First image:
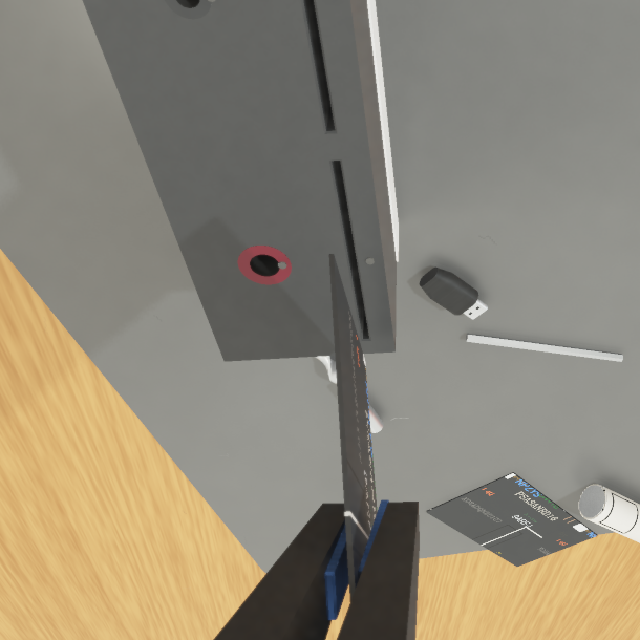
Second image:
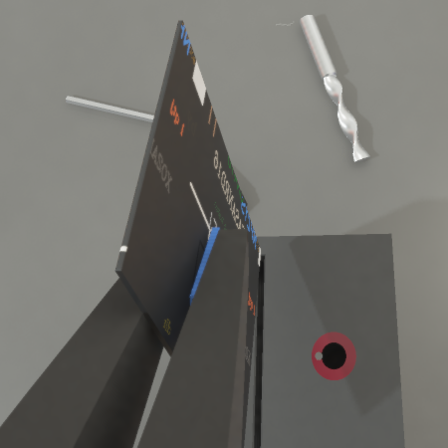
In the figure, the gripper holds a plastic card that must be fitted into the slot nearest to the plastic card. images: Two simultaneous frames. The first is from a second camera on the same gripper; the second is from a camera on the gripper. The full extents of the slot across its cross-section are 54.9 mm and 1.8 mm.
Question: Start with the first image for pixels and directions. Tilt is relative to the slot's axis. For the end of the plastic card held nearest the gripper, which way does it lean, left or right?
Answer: right

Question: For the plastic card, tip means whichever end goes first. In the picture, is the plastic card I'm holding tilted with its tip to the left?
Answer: Yes

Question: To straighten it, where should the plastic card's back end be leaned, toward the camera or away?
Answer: It should be leaned toward the camera.

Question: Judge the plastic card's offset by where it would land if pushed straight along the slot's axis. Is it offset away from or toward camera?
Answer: Away

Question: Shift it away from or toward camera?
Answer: Toward

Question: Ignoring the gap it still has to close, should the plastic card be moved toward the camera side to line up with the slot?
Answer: Yes
